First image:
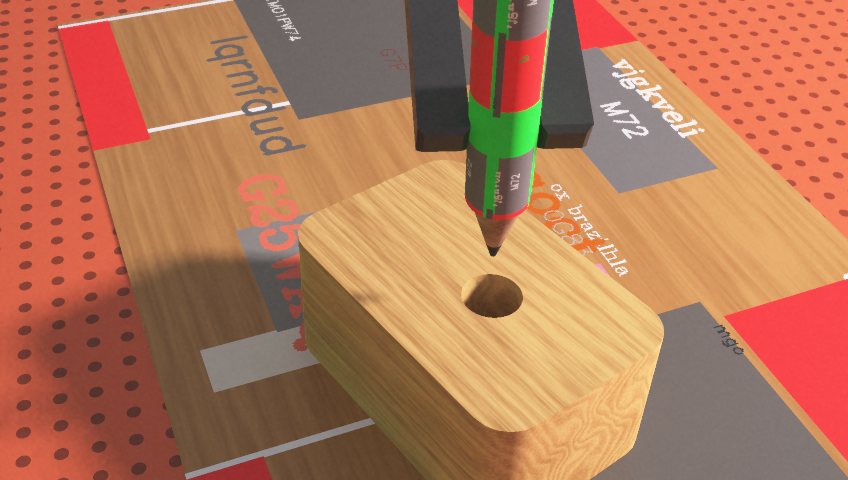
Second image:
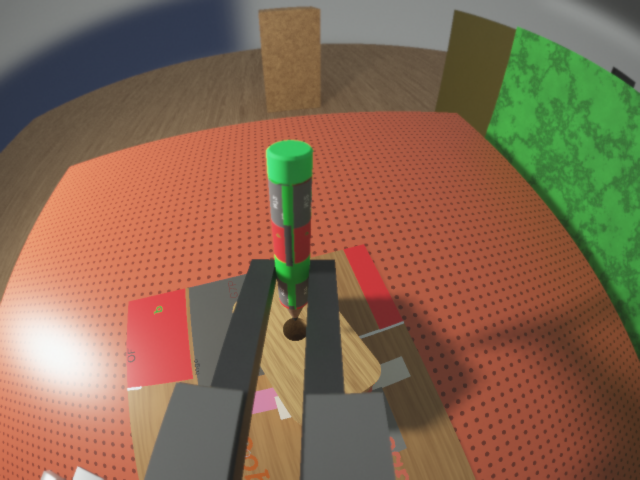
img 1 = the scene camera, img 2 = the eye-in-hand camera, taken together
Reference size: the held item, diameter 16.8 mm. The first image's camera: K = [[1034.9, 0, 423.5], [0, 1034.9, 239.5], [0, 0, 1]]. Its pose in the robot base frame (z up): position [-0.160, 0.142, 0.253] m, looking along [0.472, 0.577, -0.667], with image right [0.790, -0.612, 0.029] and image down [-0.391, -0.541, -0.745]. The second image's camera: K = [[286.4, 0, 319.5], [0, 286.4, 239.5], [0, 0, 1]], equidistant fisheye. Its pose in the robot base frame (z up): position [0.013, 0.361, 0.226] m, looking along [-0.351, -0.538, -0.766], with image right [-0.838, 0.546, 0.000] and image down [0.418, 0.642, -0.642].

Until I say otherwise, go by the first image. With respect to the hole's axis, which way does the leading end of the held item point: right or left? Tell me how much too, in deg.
1° right

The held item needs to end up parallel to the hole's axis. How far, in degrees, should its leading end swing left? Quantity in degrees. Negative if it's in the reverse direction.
+1

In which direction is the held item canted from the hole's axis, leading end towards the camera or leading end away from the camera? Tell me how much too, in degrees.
8° away

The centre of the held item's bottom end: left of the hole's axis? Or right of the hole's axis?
left

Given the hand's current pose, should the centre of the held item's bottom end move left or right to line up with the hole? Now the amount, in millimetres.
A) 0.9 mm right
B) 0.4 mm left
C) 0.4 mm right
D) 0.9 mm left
A

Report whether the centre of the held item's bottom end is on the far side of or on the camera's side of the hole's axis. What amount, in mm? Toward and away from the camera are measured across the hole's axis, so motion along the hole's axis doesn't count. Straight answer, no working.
0.2 mm to the camera's side
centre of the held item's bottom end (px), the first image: (493, 254)
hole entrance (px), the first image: (492, 295)
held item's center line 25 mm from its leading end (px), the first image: (497, 191)
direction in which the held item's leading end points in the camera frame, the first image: [0.00, 0.64, 0.76]
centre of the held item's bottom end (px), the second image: (295, 319)
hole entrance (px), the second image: (295, 329)
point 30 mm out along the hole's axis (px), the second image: (291, 309)
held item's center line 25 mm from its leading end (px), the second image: (294, 295)
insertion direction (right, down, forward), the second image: [0.00, 0.64, 0.77]
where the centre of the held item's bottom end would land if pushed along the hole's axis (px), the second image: (297, 329)
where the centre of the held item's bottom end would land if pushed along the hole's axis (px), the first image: (488, 295)
